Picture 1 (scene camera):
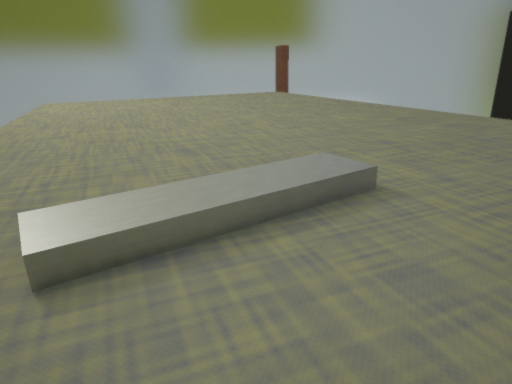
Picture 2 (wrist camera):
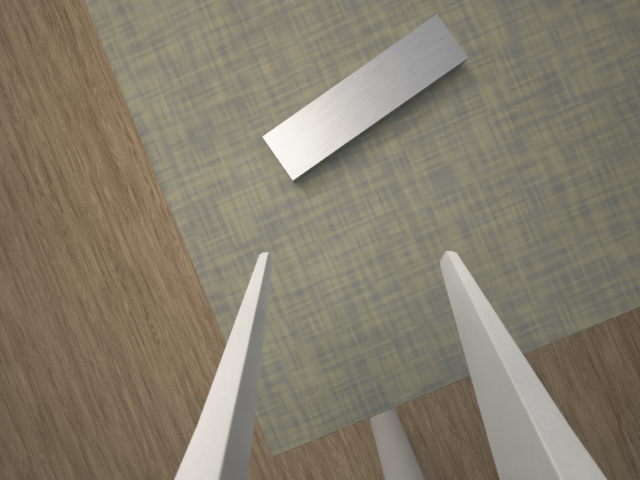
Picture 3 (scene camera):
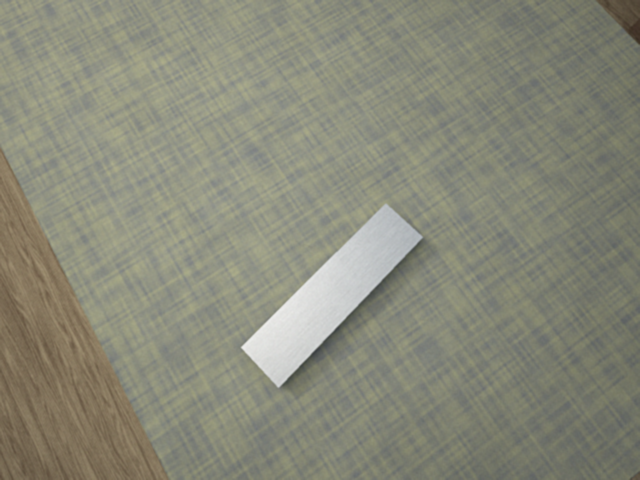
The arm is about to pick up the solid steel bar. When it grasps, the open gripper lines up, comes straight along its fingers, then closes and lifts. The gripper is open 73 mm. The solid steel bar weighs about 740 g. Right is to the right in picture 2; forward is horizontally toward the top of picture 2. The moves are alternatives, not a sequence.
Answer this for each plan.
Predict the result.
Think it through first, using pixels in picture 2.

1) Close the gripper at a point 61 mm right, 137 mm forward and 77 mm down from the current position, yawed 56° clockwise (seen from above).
Open fingertips: [399, 17] and [458, 100]
Their height above the table: 32 mm
Way in: clear.
Between the pads: nothing. They close 20 mm to the side of it.
Answer: The fingers miss it, and close on air.

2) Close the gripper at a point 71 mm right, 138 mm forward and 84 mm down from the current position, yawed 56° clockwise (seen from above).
Open fingertips: [409, 24] and [466, 104]
Their height above the table: 25 mm
Way in: clear.
Between the pads: nothing. They close 10 mm to the side of it.
Answer: The fingers miss it, and close on air.
